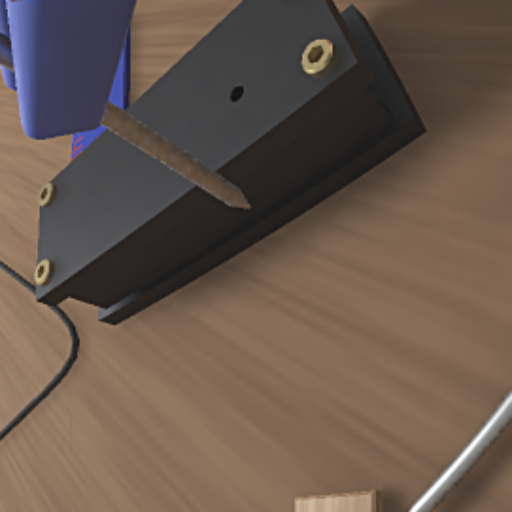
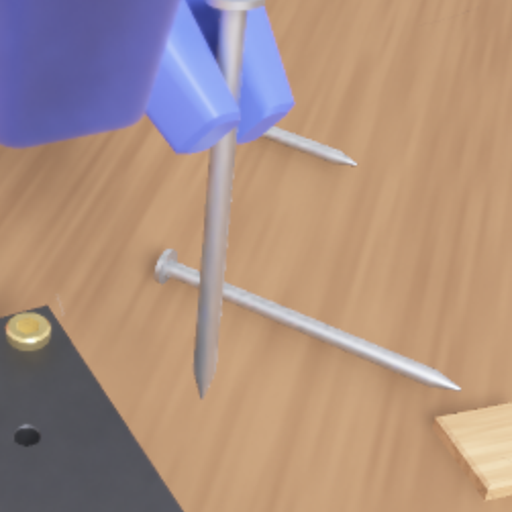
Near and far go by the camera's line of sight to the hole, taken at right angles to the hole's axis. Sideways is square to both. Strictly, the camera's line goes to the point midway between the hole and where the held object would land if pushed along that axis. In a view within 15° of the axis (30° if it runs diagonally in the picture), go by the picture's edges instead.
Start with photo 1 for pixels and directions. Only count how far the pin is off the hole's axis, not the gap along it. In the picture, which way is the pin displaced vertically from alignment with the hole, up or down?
Down

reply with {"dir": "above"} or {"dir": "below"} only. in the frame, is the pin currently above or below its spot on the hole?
{"dir": "below"}

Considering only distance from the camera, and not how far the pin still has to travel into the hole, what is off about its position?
It is too close to the camera

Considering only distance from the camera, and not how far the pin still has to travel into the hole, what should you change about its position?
Move it farther from the camera

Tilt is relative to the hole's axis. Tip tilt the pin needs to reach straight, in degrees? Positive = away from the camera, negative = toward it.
-7°

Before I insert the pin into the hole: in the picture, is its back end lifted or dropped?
Lifted

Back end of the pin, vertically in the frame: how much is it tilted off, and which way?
5°, up

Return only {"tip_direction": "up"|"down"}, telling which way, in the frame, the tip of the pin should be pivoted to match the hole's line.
{"tip_direction": "up"}
